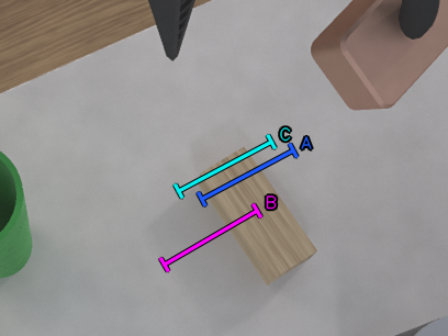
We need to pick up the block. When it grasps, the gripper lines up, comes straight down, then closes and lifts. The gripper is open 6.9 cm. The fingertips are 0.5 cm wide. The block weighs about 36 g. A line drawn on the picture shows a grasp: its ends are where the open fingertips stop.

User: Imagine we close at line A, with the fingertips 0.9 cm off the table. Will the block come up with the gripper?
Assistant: Yes
